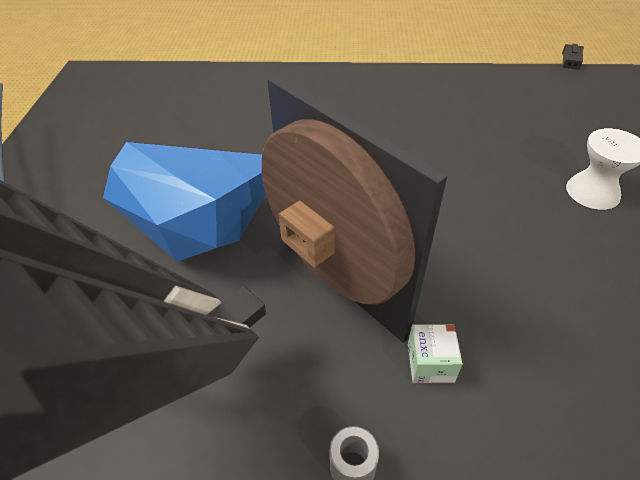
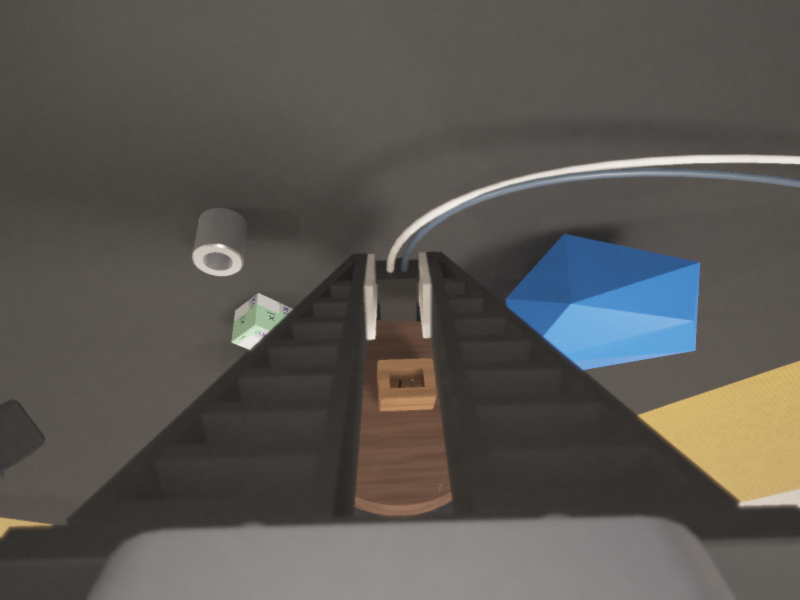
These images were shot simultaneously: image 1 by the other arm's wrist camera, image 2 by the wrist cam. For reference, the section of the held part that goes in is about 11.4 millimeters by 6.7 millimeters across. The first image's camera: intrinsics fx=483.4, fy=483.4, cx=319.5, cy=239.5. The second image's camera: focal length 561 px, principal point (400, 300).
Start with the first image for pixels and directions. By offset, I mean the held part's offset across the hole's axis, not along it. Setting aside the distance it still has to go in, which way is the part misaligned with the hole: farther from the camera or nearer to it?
Farther
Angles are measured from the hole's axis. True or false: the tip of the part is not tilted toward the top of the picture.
False
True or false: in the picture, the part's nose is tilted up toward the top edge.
True
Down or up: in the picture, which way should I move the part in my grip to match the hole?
up
